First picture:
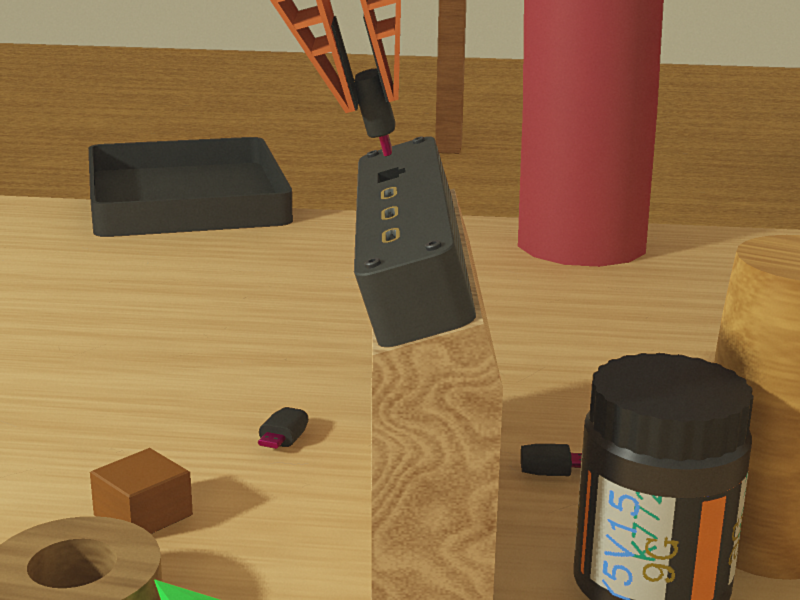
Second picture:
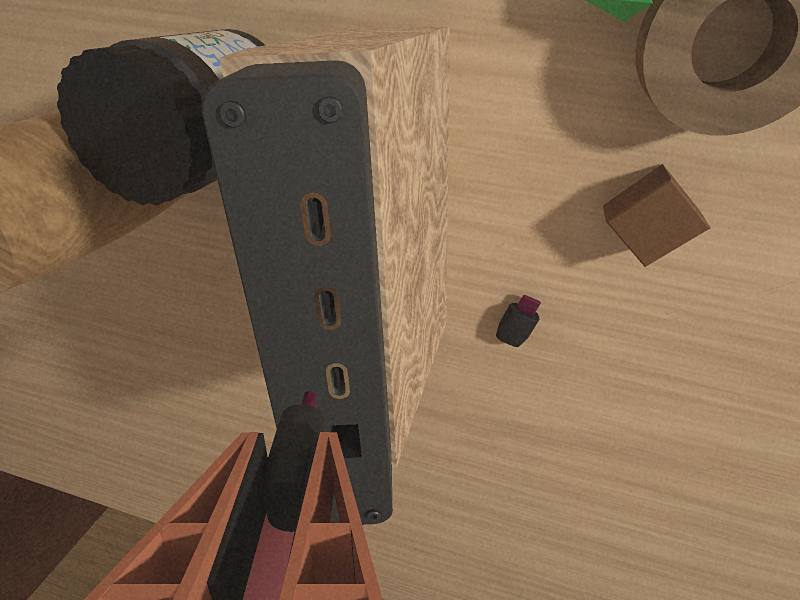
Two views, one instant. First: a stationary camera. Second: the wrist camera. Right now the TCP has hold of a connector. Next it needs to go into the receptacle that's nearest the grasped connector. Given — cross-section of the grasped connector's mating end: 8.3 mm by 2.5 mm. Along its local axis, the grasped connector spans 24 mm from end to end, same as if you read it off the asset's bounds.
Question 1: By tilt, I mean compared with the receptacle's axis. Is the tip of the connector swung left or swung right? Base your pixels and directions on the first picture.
It's swung left.
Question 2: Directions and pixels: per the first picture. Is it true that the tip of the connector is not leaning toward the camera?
Yes
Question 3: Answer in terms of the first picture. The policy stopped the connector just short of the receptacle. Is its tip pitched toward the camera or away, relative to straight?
Its tip is pitched away from the camera.
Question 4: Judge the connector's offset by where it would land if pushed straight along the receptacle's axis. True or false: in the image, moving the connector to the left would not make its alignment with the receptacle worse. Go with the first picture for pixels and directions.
True
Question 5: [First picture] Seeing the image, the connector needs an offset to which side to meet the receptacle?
The left
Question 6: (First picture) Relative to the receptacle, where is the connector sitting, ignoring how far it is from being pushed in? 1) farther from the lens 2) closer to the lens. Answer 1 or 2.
2
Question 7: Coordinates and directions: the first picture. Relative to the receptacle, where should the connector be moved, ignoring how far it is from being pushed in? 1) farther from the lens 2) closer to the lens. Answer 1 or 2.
1
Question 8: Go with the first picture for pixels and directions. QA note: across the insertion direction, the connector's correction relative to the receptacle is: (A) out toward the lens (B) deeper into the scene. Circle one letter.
B
